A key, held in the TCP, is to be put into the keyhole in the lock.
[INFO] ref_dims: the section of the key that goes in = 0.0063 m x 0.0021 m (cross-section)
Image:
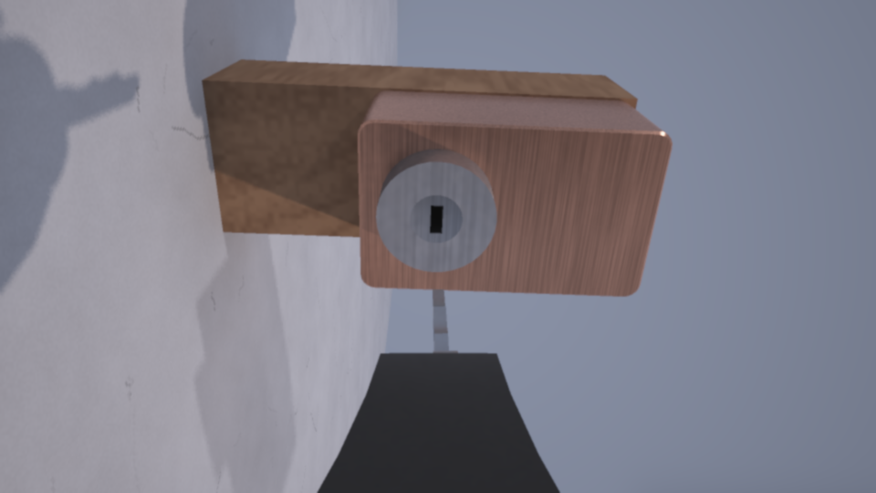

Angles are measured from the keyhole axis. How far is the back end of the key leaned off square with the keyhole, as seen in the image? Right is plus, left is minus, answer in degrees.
2°

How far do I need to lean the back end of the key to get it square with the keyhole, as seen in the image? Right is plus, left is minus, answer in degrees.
-2°

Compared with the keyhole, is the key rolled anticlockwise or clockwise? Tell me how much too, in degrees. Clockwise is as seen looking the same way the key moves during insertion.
Anticlockwise, 2°

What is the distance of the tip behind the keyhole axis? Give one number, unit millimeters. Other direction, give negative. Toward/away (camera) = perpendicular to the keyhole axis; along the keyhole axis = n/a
0.5

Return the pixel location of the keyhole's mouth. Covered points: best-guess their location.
(436, 219)

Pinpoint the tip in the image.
(438, 293)

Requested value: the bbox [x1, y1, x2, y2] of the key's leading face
[432, 289, 443, 298]

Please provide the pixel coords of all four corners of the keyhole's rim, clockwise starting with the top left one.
(430, 205), (443, 205), (442, 233), (429, 232)

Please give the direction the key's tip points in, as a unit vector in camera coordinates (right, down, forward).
[-0.03, -0.43, 0.90]

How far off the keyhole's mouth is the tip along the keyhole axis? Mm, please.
32.2 mm

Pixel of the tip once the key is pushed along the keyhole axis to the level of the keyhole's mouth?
(438, 221)
